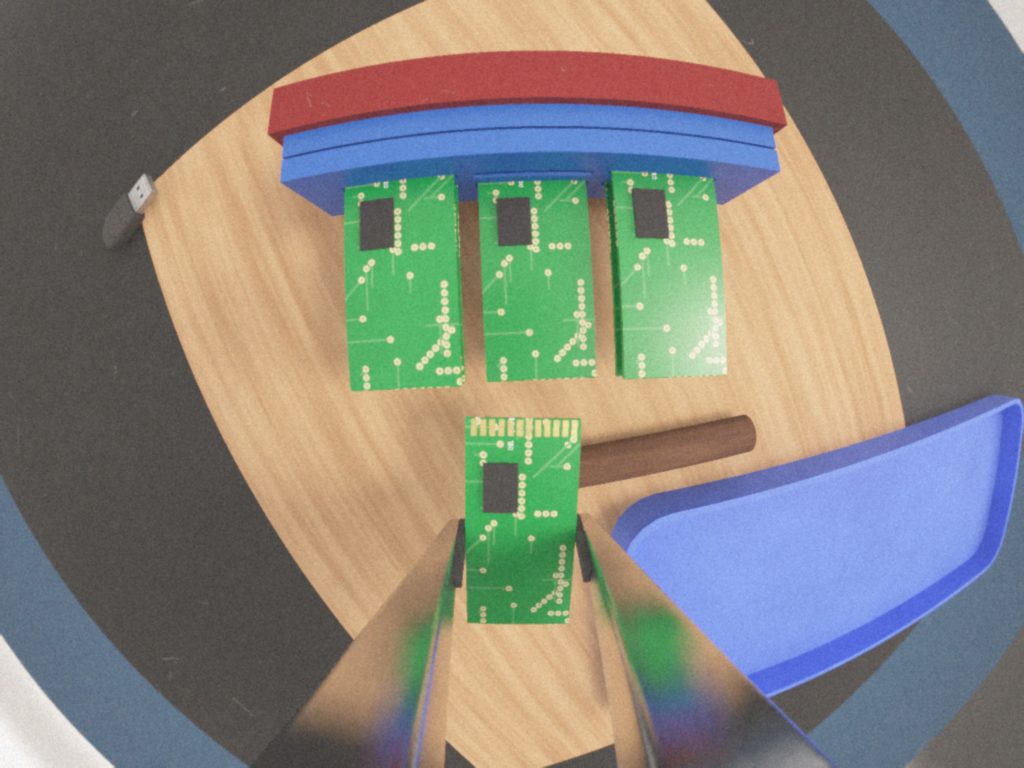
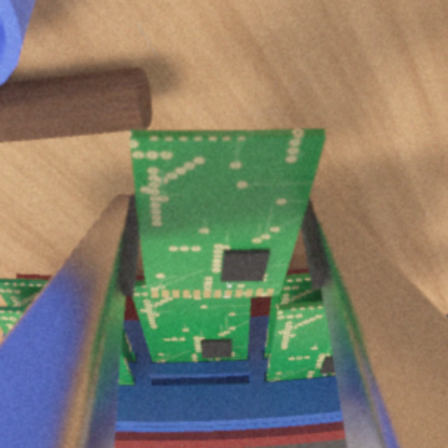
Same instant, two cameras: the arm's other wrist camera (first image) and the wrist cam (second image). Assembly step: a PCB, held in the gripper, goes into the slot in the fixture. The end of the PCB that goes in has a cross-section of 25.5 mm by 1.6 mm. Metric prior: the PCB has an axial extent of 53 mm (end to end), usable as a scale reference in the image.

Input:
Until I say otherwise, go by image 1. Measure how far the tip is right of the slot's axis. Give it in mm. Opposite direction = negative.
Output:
-4.8
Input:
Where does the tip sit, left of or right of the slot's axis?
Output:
left
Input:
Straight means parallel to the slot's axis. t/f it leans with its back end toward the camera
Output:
true
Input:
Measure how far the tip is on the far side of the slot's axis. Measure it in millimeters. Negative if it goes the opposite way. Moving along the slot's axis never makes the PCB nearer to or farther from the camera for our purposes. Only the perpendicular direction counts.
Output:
0.0
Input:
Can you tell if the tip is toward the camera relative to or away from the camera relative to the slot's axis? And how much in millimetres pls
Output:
0.0 mm
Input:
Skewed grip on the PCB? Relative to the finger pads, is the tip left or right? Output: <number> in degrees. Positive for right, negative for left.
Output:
3.5
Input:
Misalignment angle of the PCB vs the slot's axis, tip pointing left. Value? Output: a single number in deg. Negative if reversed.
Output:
-3.3
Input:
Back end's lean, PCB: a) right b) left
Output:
b
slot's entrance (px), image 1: (533, 173)
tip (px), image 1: (523, 417)
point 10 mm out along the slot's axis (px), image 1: (536, 214)
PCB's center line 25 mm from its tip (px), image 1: (520, 524)
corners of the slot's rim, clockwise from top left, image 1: (474, 173), (592, 171), (590, 174), (475, 177)
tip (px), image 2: (213, 294)
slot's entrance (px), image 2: (200, 380)
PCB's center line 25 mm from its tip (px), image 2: (219, 235)
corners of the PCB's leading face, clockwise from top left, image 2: (147, 290), (278, 288), (278, 296), (147, 298)
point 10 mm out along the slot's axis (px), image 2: (198, 368)
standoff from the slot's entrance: 54.4 mm
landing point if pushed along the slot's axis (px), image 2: (218, 378)
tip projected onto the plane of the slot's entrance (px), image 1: (512, 174)
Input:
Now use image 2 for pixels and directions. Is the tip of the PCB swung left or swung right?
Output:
It's swung left.
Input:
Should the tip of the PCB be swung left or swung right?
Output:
It should be swung right.
